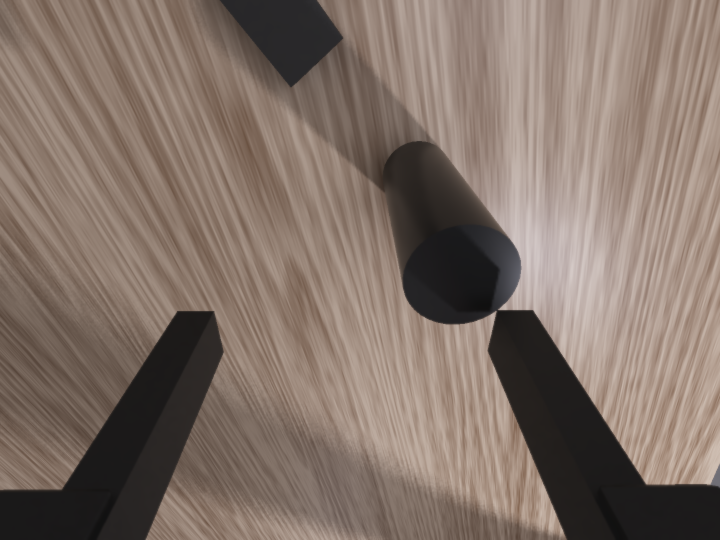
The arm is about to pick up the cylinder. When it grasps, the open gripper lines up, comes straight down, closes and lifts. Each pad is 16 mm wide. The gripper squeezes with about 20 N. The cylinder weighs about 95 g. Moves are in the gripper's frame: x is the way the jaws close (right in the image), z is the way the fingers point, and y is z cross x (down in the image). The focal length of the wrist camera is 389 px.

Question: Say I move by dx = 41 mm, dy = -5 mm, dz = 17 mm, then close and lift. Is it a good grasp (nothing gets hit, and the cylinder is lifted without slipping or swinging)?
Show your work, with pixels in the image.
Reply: Open fingertips: [357, 283] and [600, 283]
Their height above the table: 94 mm
Way in: clear.
The fingers overlap it by 9 mm from their tips.
Width at the pads: 36 mm
Once gripped, the pads press on it head-on.
Weight: about 95 g
Center of mass: [432, 213], 7 mm horizontally from the middle of where it's gripped
The pads can hold that.
Answer: Yes.
